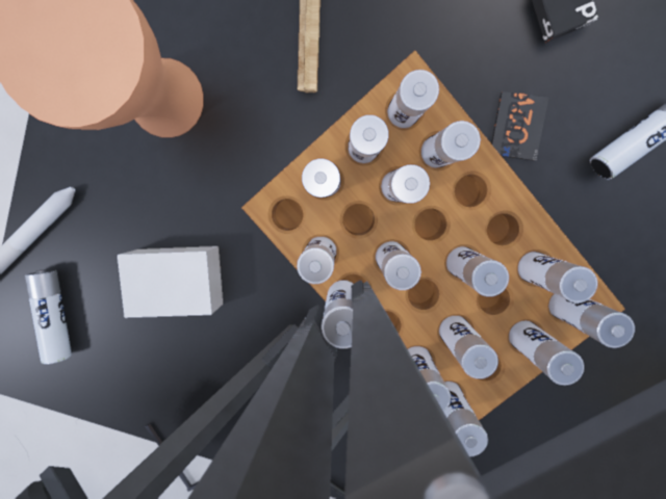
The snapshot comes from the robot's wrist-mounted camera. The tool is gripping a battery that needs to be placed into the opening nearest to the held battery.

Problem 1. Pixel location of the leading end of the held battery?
(343, 295)
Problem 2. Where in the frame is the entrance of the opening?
(353, 290)
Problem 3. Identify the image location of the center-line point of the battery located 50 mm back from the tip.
(343, 327)
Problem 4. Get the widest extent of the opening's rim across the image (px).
32 px
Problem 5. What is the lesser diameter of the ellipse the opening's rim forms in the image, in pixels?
31 px
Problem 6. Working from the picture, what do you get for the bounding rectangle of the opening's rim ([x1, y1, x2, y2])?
[337, 274, 369, 305]
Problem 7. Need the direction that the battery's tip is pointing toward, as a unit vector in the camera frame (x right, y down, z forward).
[0.03, -0.10, 0.99]
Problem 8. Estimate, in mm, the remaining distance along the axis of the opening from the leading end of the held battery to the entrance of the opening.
Unclear when looking along the axis: probably 2 to 23 mm. A side view would settle it.
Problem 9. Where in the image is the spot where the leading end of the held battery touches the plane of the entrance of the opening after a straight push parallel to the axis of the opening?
(343, 288)
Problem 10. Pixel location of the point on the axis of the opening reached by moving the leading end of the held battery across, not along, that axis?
(354, 297)
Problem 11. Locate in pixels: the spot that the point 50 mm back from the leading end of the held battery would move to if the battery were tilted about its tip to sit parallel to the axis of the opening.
(343, 333)
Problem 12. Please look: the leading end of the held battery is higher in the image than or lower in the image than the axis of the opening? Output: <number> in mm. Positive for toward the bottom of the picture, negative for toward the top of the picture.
-0.7
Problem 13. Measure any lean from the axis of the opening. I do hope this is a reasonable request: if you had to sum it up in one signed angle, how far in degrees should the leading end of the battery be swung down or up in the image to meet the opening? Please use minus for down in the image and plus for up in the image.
+2°
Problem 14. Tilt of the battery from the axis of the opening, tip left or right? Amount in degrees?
0°
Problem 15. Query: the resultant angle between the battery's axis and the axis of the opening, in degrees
2°
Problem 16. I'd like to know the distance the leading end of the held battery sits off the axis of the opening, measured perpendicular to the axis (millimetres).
5.0 mm
